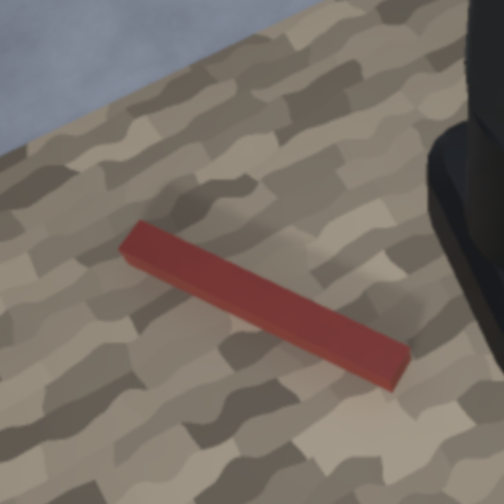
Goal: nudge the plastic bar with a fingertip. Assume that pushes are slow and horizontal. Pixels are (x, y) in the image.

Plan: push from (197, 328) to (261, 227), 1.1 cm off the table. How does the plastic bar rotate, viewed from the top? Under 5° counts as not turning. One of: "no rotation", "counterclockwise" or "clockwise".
clockwise
